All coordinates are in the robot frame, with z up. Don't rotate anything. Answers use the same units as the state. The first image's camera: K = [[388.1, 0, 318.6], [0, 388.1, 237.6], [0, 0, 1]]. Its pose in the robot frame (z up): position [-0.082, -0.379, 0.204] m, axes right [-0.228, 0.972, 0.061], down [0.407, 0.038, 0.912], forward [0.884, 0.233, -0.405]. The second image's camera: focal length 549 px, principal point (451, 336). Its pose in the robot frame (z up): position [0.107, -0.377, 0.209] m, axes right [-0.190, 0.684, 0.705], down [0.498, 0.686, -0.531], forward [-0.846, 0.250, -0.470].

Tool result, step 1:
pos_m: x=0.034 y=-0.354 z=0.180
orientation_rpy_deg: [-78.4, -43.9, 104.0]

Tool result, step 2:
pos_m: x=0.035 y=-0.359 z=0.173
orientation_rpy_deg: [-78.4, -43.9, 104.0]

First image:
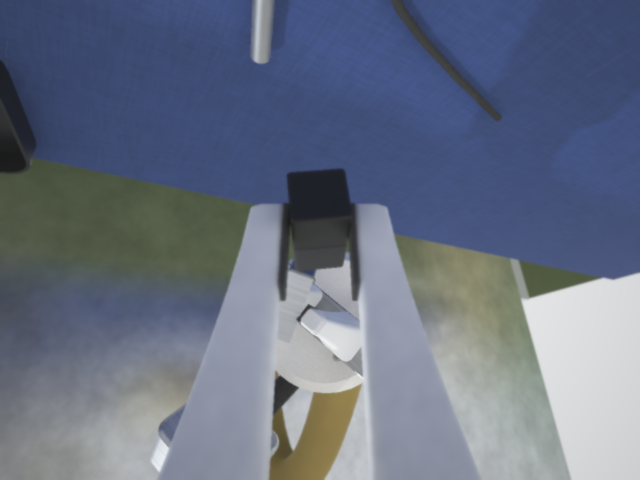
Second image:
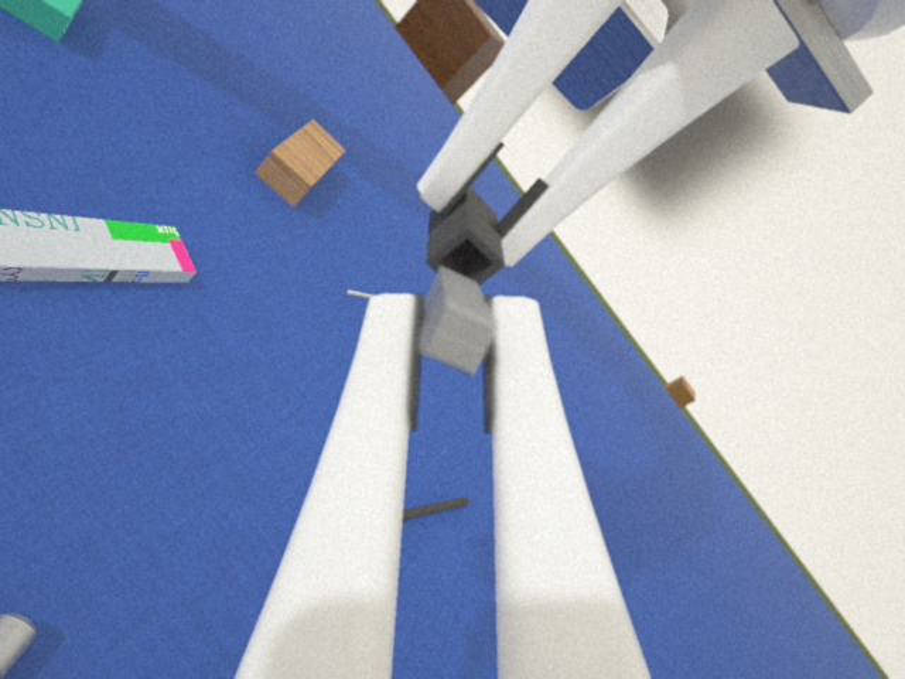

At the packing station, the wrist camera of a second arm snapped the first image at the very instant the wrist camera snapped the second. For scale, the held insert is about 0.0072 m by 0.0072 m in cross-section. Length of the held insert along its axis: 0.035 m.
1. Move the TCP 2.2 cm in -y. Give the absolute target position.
x=0.035 y=-0.381 z=0.173

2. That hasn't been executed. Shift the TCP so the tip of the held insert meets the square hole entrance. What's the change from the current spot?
x=-0.013 y=0.000 z=0.000

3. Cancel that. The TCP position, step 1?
x=0.034 y=-0.354 z=0.180

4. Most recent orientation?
[-78.4, -43.9, 104.0]
